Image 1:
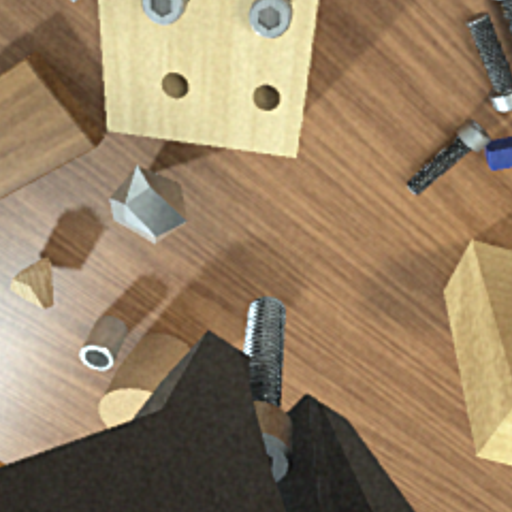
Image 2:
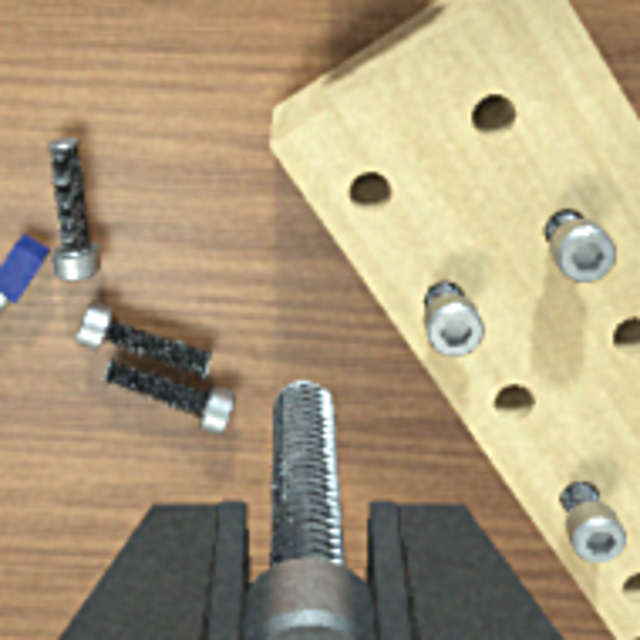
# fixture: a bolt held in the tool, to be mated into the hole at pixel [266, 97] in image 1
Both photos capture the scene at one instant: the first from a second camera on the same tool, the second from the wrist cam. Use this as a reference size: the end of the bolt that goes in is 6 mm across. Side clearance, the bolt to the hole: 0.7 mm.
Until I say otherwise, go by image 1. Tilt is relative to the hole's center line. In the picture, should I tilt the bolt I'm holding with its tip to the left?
No

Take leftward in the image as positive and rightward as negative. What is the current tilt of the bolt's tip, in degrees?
2°

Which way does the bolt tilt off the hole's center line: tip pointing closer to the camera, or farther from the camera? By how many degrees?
6° farther

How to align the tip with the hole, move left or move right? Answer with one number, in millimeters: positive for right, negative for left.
-10

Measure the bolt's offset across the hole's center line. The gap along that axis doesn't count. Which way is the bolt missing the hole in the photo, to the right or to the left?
It's missing it to the right.

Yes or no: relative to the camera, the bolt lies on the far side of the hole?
Yes
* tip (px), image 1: (267, 309)
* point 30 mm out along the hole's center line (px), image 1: (248, 156)
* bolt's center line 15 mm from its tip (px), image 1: (260, 381)
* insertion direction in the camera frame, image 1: [0.14, -0.52, 0.84]
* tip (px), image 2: (303, 404)
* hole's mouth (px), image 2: (370, 192)
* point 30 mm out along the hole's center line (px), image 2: (387, 265)
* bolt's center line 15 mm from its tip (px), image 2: (306, 525)
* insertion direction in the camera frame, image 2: [0.03, -0.26, 0.96]
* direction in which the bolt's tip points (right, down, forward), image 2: [0.02, -0.37, 0.93]
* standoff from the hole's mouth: 65 mm
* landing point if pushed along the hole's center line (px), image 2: (301, 188)
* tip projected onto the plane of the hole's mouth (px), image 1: (299, 127)
